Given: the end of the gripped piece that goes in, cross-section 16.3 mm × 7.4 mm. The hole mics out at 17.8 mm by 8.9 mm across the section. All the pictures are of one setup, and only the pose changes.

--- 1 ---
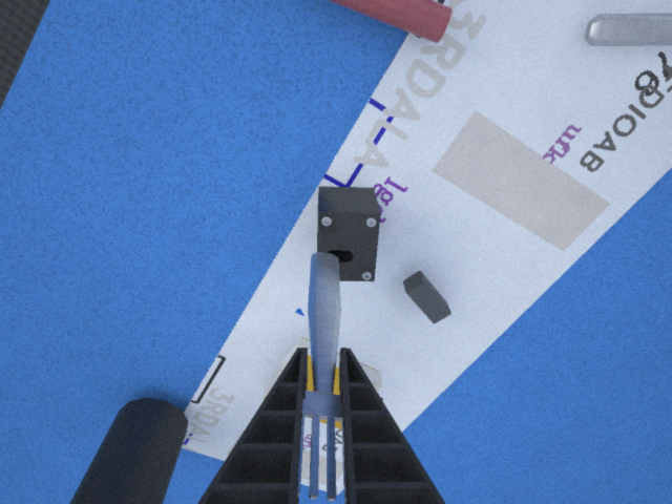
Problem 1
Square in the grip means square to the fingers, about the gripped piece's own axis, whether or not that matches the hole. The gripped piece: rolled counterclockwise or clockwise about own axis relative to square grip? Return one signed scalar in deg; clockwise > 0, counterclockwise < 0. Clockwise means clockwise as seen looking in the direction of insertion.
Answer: 11
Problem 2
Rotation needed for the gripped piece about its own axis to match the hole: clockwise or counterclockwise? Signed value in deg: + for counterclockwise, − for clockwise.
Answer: 11
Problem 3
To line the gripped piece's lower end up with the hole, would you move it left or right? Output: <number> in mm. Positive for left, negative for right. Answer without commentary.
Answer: -8.8
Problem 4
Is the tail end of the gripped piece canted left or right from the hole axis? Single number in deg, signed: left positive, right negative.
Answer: 0
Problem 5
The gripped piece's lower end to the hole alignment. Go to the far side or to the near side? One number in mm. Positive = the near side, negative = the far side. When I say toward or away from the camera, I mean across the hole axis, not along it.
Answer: -10.2
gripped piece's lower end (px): (324, 256)
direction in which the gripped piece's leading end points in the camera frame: [-0.03, -0.51, 0.86]
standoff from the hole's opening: 16.5 mm

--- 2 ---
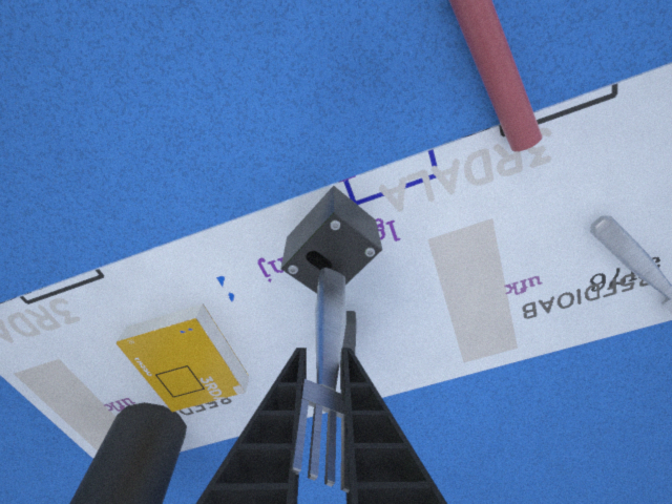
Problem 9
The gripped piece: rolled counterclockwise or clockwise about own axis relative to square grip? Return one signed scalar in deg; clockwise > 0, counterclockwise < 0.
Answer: 25
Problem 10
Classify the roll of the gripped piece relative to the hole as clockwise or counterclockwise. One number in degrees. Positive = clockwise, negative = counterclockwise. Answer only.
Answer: -14
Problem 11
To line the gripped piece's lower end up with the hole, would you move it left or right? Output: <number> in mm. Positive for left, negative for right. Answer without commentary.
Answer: 8.3
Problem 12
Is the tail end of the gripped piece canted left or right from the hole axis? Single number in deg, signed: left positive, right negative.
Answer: 2
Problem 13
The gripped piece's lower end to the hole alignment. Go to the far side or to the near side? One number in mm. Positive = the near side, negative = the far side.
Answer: 6.7
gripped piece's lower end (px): (332, 273)
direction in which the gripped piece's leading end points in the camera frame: [0.00, -0.38, 0.92]
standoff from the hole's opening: 3.1 mm

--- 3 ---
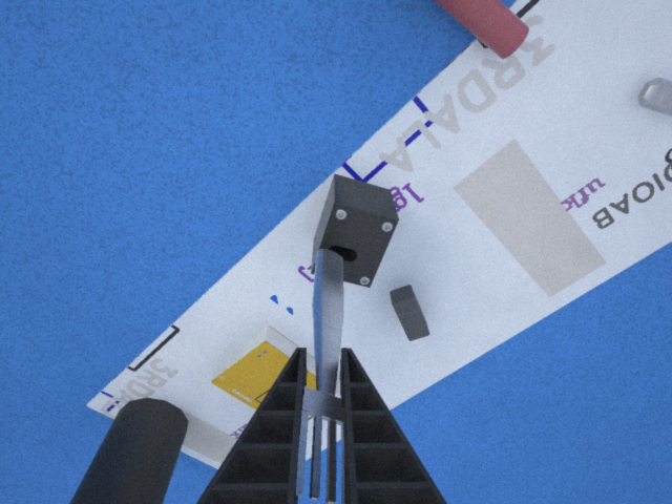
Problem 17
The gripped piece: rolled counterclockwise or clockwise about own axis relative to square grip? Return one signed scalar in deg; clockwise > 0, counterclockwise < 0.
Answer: 25
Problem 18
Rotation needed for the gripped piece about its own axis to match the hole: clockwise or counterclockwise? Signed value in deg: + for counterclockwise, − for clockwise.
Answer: 10
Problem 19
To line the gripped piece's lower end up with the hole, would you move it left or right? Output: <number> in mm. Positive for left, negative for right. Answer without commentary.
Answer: -7.5
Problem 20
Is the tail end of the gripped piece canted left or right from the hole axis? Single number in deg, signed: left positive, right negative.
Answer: 0
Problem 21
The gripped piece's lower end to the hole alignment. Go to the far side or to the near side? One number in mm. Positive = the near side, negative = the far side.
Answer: -0.3
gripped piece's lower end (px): (329, 253)
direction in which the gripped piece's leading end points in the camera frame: [-0.01, -0.53, 0.85]
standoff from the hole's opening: 0.4 mm

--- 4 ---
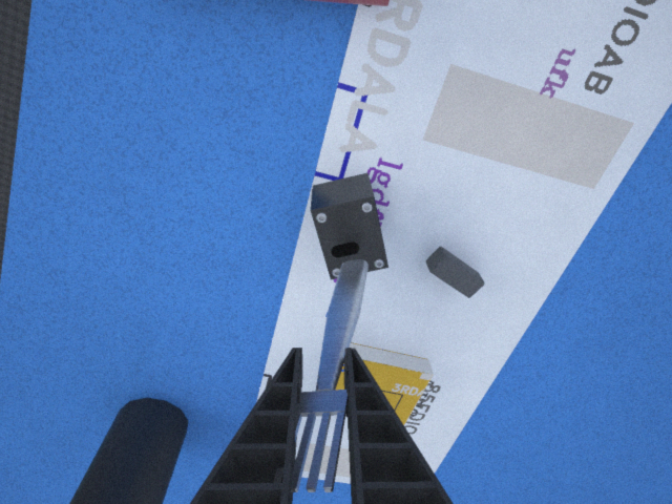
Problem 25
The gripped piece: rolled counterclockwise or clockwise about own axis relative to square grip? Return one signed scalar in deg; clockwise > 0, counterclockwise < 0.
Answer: -15
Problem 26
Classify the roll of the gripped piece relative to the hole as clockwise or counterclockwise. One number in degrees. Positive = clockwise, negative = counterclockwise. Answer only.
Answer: 0
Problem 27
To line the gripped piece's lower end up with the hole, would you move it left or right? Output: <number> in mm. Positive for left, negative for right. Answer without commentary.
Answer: 5.2
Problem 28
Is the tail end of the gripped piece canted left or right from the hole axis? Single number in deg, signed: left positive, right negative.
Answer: 10
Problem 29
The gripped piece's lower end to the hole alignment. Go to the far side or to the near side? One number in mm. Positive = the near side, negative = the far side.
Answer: 2.9
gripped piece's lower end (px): (355, 263)
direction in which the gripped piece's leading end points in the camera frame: [0.14, -0.46, 0.88]
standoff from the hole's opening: 12.2 mm
